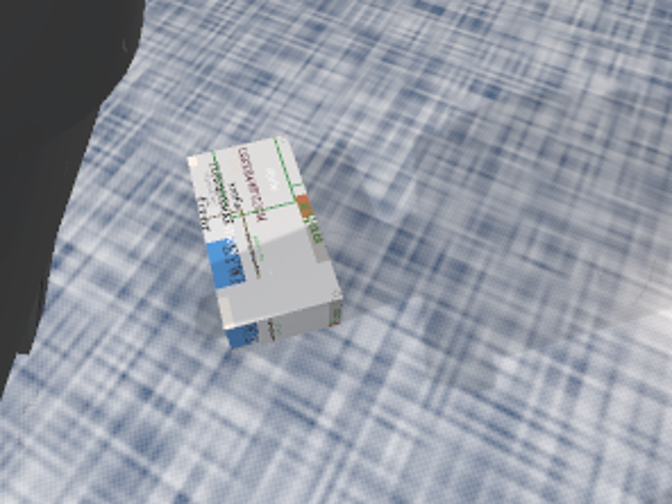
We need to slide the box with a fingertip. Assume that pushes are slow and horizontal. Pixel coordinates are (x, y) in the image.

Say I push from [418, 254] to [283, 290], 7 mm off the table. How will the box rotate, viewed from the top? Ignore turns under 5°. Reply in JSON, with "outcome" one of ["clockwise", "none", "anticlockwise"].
{"outcome": "clockwise"}
